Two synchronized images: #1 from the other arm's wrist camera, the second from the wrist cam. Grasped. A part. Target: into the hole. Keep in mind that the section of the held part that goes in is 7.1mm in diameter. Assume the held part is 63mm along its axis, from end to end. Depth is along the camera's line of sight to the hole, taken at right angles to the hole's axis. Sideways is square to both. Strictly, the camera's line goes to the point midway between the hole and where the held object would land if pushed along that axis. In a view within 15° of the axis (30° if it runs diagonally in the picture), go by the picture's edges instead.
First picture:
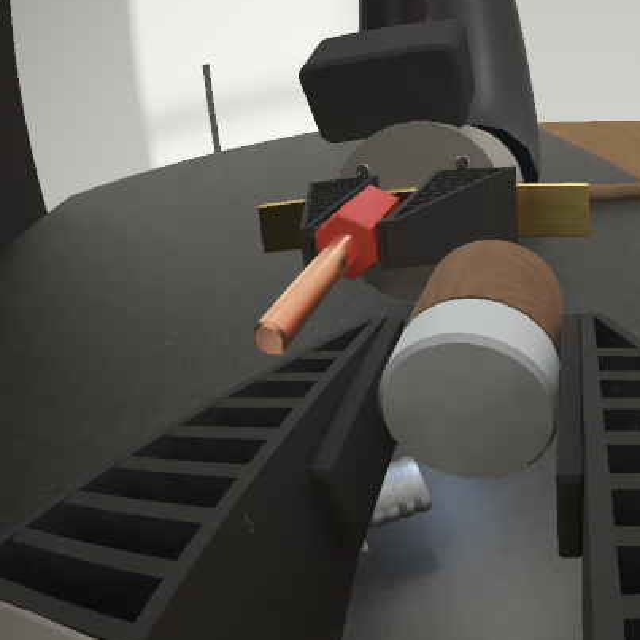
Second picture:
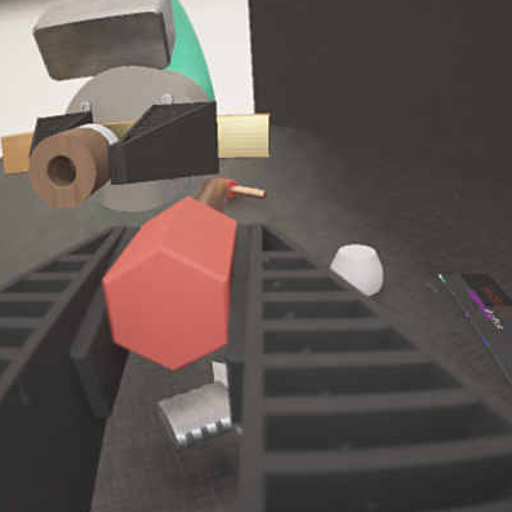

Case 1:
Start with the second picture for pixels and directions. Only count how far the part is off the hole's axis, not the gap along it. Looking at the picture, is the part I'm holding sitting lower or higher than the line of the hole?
lower

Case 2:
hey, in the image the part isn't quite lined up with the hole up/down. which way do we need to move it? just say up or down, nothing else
up

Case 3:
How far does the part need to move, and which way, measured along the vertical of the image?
6.2 mm toward the top

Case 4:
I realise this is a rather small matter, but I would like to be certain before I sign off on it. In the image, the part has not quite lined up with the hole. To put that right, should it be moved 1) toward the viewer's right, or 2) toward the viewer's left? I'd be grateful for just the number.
2
